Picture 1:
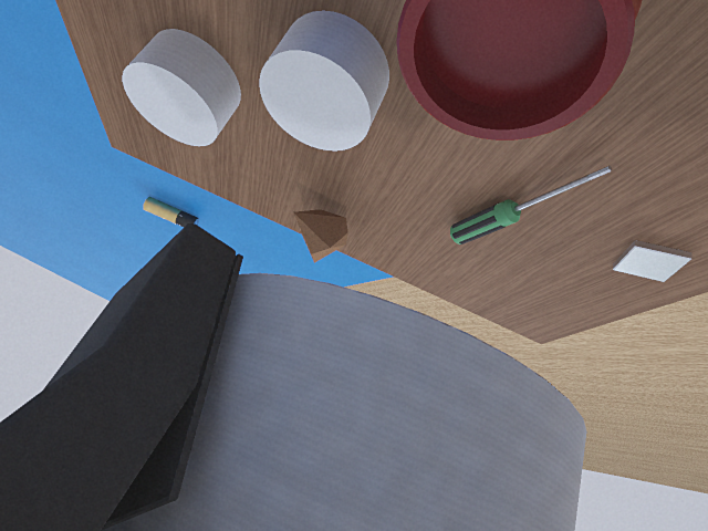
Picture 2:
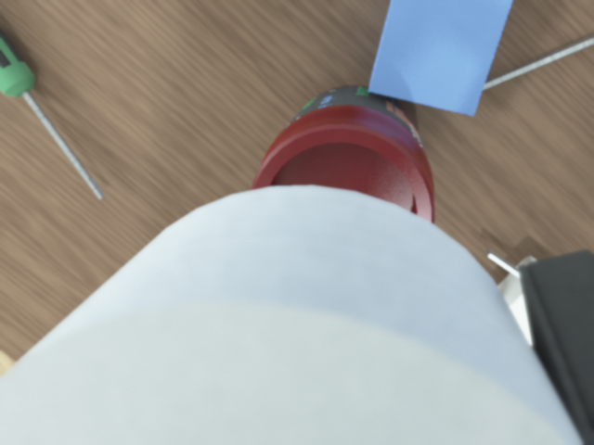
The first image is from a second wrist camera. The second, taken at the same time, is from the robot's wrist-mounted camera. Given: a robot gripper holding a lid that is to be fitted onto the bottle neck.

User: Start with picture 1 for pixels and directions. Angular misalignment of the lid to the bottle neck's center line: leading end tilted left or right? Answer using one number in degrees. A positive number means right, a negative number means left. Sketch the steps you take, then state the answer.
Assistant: Leading end at [379, 374]
20 mm back along its center line: [327, 517]
If it were straight, that would be at [332, 519]
The difference has a component of 5.7 px left
At about 7.78 px/mm, that's 5.7 / 7.78 = 0.7 mm
Its rear end leans asin(0.7 / 20) = 2° that way, so its leading end points right
Final answer: 2
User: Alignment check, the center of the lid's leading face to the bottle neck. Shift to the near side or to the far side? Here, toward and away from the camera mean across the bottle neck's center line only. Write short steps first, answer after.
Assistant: Picture 1: leading end at [379, 374], bottle neck at [501, 58]
Picture 2: leading end at [305, 388], bottle neck at [338, 218]
Let g be the gap along the axis, d the offset away from picture 1's camera, and s the offset to the right in picture 1
s ≈ -4.8 mm
In picture 1 it looks 44.2 mm out along the axis: 0.55 g + 0.83 d + 0.03 s = 44.2
In picture 2 it looks 0.2 mm across the axis (right is positive): -0.96 d - 0.26 s = 0.2
Solving: g = 79.0 mm, d = 1.1 mm
Final answer: Near side
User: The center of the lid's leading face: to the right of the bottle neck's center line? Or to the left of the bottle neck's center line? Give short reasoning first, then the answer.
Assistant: Leading end at [379, 374], bottle neck at [501, 58]
Gap along the axis ≈ 78.6 mm
Pushed straight on, it lands at [480, 58]
Its miss has a component of 20.8 px left
Scale that way ≈ 4.37 px/mm
Offset = 20.8 / 4.37 = 4.8 mm
Final answer: Left
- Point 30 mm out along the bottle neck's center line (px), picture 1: [476, 149]
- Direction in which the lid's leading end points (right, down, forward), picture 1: [0.37, -0.82, 0.44]
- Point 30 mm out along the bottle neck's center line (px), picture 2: [329, 264]
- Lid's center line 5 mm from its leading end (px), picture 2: [301, 413]
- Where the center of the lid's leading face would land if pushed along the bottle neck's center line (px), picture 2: [343, 201]
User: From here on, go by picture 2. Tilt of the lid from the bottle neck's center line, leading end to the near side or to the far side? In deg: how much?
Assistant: Far side, 2 degrees
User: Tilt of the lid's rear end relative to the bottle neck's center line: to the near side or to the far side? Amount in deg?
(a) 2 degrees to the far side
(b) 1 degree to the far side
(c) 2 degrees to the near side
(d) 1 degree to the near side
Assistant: c
